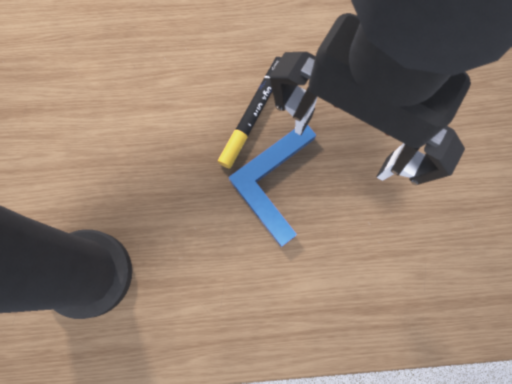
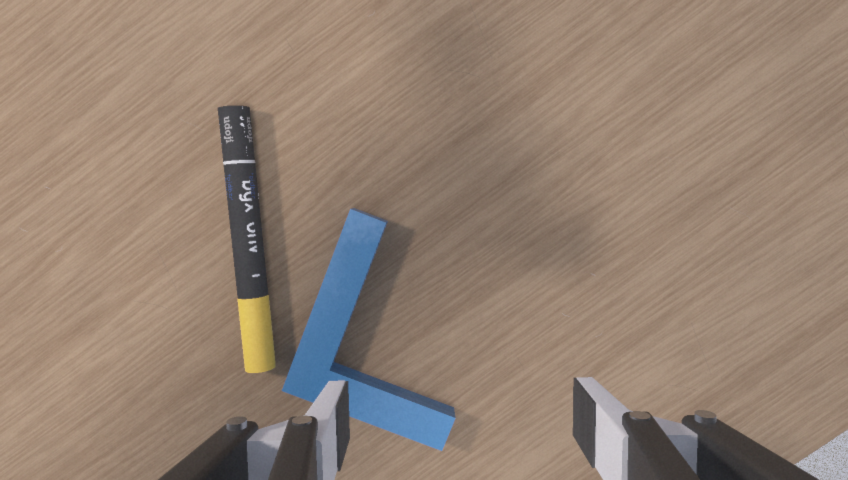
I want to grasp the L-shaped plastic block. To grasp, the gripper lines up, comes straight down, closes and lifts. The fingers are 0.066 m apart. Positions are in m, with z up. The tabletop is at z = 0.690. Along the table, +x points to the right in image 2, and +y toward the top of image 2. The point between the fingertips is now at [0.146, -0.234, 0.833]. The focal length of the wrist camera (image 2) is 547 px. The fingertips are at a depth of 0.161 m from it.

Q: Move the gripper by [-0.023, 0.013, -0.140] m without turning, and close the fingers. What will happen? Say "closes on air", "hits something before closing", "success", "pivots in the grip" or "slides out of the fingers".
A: hits something before closing

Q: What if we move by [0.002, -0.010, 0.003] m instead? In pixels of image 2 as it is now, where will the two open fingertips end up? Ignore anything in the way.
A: [354, 445] and [580, 442]

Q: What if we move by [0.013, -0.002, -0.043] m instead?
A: [400, 368] and [576, 366]

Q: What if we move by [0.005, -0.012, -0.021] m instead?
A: [373, 417] and [570, 414]

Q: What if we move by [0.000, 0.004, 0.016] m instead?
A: [340, 421] and [589, 417]

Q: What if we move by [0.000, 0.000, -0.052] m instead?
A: [367, 355] and [536, 353]

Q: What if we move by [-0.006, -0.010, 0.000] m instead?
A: [329, 440] and [552, 437]

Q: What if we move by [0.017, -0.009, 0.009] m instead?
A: [404, 451] and [639, 448]
